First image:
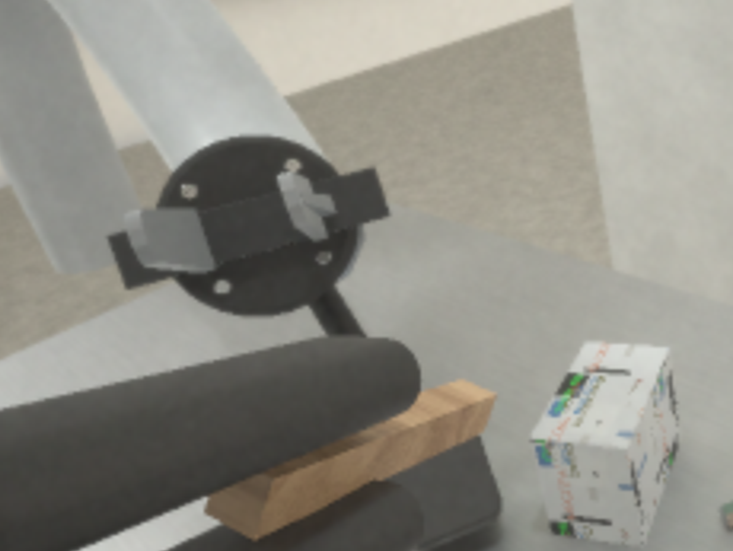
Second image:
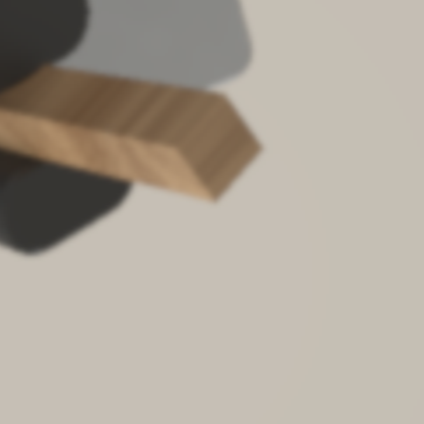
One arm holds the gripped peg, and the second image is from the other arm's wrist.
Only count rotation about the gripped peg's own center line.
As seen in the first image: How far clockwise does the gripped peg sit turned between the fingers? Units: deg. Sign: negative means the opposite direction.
19
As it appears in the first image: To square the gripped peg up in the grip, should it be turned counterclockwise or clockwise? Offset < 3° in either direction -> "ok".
counterclockwise
